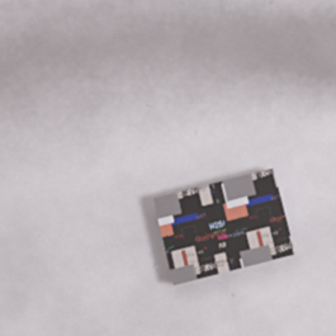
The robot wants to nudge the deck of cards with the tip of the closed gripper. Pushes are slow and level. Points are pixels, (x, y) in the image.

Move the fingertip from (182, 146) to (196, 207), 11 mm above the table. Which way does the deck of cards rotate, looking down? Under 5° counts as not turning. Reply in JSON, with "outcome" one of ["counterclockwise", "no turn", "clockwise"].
{"outcome": "counterclockwise"}
